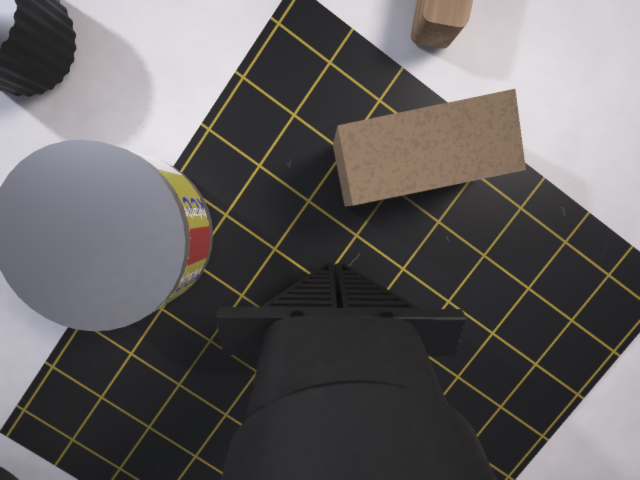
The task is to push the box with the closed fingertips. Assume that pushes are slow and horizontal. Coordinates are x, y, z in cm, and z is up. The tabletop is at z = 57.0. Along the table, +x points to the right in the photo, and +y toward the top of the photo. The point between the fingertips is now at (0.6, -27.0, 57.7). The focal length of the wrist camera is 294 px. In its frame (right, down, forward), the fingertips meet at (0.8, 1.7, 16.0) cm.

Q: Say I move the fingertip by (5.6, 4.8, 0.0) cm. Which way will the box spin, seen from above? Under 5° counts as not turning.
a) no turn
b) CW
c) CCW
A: c

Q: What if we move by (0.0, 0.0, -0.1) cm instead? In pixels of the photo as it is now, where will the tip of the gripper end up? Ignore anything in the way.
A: (334, 270)

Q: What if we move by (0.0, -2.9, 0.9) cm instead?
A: (335, 328)

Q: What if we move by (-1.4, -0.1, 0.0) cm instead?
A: (309, 272)
